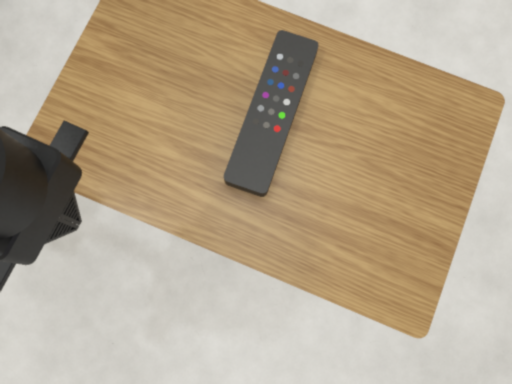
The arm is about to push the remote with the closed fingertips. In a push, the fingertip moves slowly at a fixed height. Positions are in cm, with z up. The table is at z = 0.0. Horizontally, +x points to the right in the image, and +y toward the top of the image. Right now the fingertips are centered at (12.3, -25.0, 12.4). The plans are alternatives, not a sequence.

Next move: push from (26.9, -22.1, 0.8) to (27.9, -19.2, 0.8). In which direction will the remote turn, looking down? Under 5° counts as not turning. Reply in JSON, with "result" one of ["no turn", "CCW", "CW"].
{"result": "no turn"}

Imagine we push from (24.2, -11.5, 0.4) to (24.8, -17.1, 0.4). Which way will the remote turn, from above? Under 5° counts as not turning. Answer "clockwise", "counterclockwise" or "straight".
counterclockwise

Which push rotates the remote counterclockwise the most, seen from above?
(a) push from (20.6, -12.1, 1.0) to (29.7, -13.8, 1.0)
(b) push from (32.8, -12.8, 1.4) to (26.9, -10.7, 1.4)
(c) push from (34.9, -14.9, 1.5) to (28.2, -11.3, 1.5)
(a)
